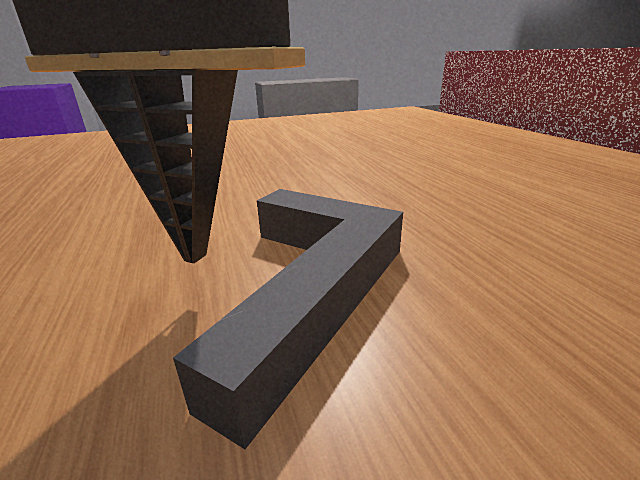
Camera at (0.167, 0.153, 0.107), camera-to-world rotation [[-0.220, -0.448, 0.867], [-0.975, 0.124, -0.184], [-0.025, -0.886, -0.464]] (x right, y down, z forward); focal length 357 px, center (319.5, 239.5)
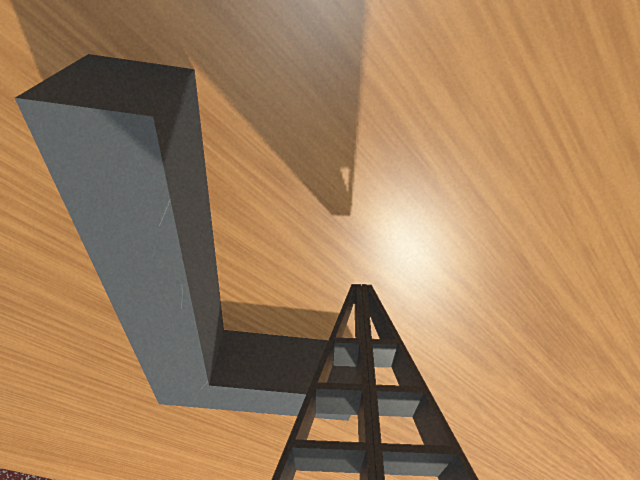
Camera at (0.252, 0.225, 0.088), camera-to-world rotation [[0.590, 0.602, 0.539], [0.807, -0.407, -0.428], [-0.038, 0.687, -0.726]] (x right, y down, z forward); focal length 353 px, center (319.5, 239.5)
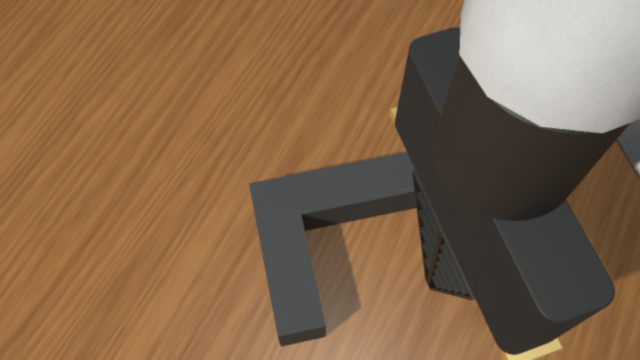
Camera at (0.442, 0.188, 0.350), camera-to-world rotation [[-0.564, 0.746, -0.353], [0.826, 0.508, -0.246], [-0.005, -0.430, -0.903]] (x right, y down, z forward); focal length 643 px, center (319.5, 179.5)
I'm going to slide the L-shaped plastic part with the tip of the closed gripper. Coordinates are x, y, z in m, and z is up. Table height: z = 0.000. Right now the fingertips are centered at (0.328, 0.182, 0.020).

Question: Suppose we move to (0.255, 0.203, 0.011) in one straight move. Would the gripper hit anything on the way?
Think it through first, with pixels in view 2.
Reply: Path of the gripper's tip: (360, 293) to (250, 18)
Height above the table: 0.020 m to 0.011 m
Nothing is in the way.
Answer: No
